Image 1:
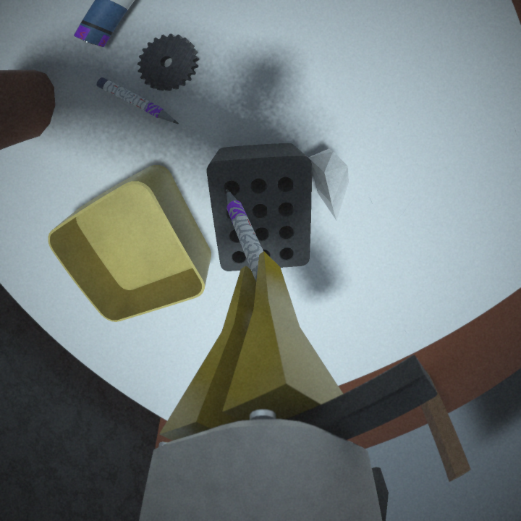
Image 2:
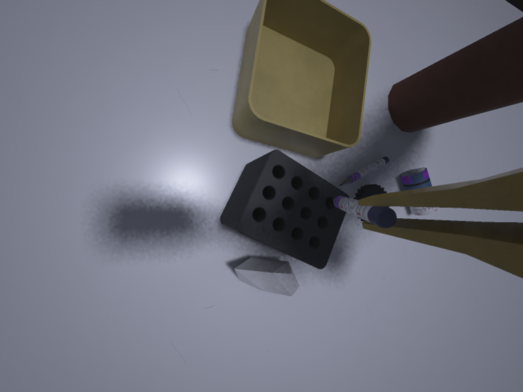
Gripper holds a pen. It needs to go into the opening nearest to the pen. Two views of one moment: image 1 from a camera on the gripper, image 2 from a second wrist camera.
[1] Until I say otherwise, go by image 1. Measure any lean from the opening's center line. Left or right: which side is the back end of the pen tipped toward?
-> Right
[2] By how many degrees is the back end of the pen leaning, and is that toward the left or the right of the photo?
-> 21.1°, toward the right.
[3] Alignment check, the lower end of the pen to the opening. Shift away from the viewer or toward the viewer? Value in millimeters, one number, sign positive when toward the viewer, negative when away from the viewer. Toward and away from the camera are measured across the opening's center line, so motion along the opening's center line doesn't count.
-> 1.0
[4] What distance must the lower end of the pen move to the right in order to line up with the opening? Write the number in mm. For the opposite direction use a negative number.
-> 2.9
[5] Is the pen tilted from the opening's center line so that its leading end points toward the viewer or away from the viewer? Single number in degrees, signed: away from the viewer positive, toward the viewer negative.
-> -14.5
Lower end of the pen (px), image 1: (226,189)
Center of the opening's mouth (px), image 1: (231,188)
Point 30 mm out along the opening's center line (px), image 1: (228,203)
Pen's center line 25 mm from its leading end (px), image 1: (236,211)
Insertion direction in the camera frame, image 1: [-0.04, -0.54, 0.84]
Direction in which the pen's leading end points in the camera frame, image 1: [-0.33, -0.74, 0.58]
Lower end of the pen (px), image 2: (332,199)
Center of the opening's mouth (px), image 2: (330,202)
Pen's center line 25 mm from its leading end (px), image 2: (341,202)
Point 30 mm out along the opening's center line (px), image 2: (356,203)
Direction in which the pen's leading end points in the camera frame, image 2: [0.06, -0.08, 1.00]
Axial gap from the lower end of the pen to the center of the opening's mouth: 1.5 mm
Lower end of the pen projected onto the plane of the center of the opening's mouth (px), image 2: (331,199)
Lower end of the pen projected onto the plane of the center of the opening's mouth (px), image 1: (227,188)
